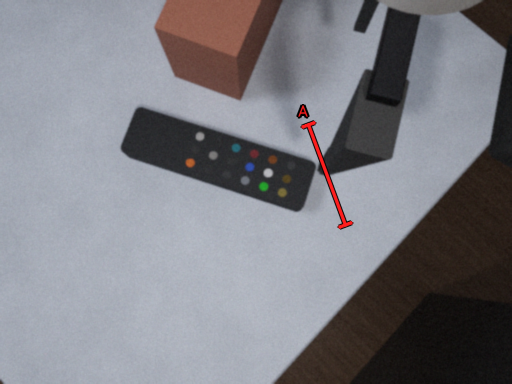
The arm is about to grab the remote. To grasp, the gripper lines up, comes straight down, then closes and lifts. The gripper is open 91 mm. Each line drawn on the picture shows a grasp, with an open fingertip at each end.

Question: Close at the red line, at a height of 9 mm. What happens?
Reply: The fingers miss it, and close on air.
